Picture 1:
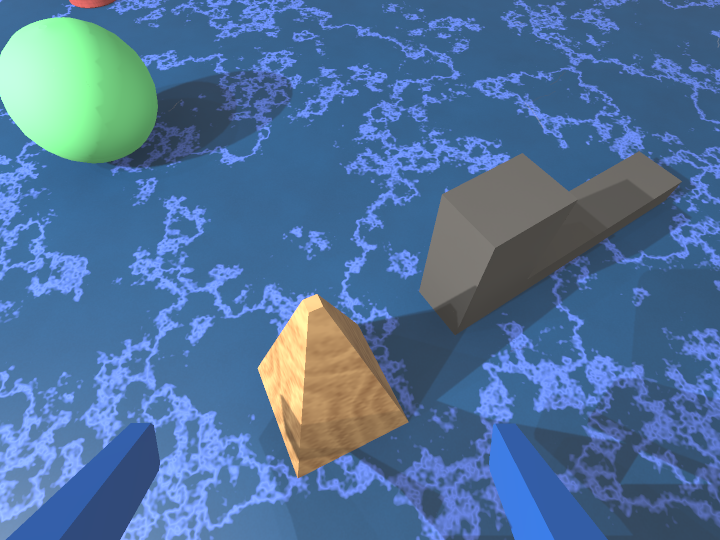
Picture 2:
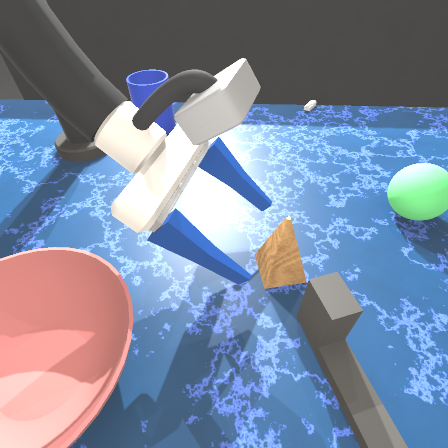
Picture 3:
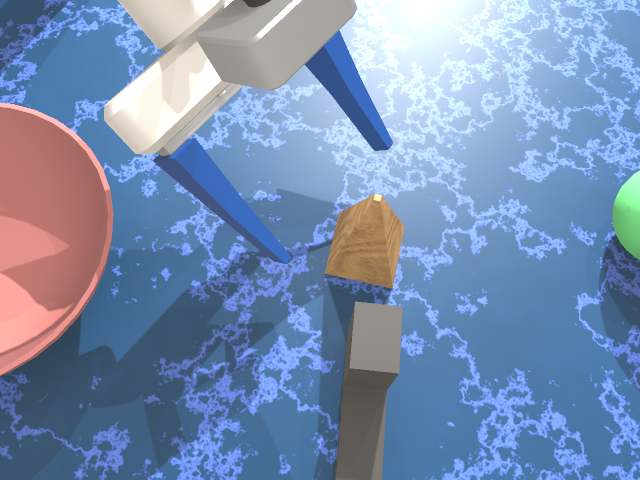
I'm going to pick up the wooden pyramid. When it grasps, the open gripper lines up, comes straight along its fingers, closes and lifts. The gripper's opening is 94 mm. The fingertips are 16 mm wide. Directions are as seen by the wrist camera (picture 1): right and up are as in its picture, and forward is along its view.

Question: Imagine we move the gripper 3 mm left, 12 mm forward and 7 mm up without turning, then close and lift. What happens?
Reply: It slips out as the fingers close.

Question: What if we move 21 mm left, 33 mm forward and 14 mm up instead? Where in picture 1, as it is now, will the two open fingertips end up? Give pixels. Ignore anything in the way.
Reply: (141, 367) and (404, 367)

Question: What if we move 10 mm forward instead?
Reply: (172, 430) and (481, 431)

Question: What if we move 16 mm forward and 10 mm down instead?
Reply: (180, 455) and (475, 455)

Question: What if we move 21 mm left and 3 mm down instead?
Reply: (82, 453) and (416, 453)

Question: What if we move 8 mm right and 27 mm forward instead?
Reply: (216, 412) and (489, 412)
